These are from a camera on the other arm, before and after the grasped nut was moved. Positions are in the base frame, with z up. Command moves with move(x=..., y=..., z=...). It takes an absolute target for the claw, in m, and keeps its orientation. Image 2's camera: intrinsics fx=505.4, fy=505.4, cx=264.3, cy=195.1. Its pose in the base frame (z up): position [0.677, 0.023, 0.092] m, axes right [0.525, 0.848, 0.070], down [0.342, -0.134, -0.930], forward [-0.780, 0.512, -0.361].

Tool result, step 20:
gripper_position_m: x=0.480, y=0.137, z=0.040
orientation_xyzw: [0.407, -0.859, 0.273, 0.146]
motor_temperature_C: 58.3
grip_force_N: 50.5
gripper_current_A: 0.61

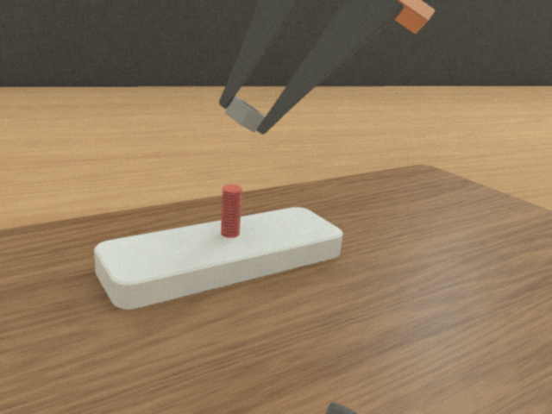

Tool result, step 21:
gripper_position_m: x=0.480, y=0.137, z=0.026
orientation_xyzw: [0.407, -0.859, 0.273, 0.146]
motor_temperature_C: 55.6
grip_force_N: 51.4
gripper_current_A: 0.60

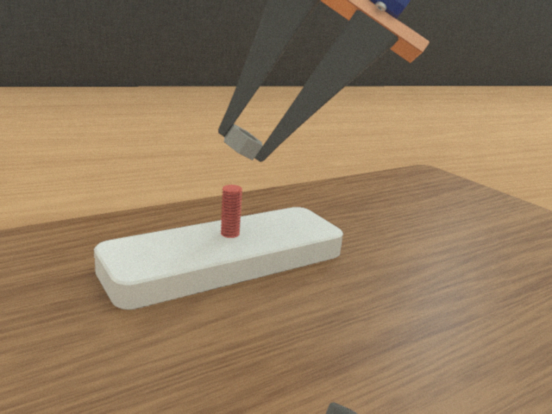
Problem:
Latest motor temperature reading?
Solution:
55.6 C

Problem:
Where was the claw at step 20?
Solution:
x=0.480, y=0.137, z=0.040

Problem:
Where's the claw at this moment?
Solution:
x=0.480, y=0.137, z=0.026
